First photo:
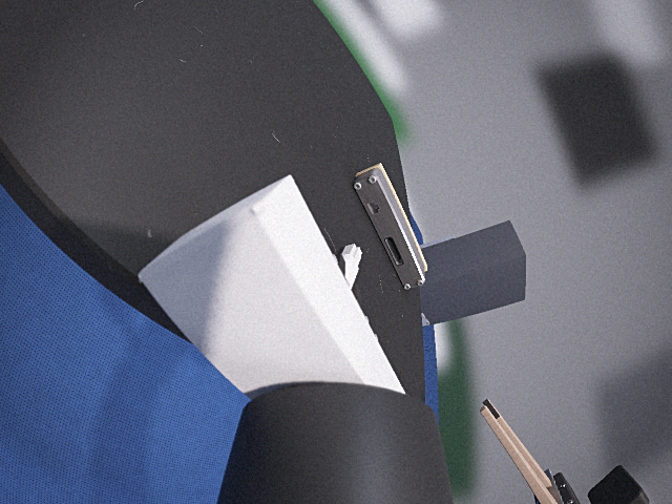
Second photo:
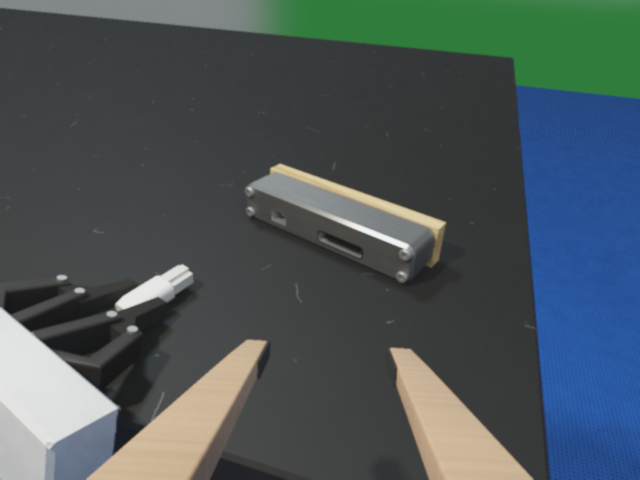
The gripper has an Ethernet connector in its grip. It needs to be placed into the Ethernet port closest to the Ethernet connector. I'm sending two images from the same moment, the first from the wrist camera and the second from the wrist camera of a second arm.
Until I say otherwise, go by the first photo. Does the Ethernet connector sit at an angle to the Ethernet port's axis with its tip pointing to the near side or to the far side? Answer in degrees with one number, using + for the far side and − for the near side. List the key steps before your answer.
Tip at [353, 251]
10 mm back along its center line: [350, 259]
If it were straight, that would be at [350, 259]
The difference has a component of 0.5 px to the far side
At about 1.22 px/mm, that's 0.5 / 1.22 = 0.4 mm
Its tail end leans asin(0.4 / 10) = 2° that way, so its tip points to the near side
So: -2
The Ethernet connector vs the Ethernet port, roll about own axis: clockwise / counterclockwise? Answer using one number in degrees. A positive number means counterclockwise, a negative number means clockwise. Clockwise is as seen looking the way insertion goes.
-4
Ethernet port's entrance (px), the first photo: [373, 208]
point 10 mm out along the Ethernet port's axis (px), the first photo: [371, 212]
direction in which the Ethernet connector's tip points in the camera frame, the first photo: [0.29, -0.54, 0.79]
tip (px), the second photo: [186, 273]
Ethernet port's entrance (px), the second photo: [278, 218]
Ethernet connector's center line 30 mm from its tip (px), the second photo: [143, 300]
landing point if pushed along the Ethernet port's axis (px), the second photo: [278, 219]
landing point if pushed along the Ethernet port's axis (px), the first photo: [372, 208]
